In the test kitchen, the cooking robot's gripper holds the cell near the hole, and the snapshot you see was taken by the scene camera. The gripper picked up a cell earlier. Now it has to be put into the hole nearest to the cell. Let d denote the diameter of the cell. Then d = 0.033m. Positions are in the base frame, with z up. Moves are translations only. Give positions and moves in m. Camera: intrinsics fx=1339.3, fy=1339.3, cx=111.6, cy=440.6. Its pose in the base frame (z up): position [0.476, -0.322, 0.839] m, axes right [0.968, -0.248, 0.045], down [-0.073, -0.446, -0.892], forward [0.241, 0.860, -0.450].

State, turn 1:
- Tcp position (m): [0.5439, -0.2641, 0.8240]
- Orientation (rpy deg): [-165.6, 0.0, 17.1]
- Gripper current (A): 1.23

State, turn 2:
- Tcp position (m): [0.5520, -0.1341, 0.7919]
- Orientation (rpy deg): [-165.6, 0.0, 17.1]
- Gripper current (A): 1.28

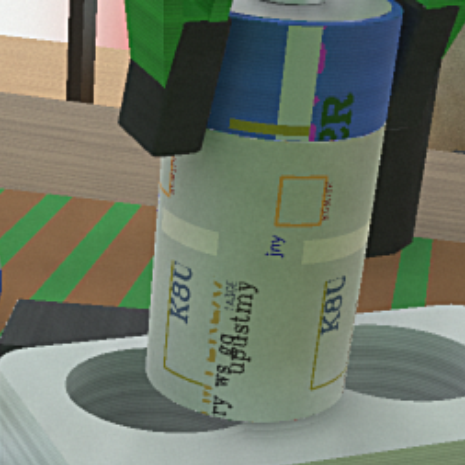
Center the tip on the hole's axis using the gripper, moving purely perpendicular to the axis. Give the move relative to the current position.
[-0.0129, 0.0013, 0.0000]
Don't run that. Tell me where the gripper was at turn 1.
[0.5439, -0.2641, 0.8240]
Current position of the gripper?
[0.5520, -0.1341, 0.7919]
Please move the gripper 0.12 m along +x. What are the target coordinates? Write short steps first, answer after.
Now at [0.5520, -0.1341, 0.7919]
Move by [0.1200, 0.0000, 0.0000]
x: 0.5520 + 0.1200 = 0.6720
y: -0.1341 + 0.0000 = -0.1341
z: 0.7919 + 0.0000 = 0.7919
=> [0.6720, -0.1341, 0.7919]
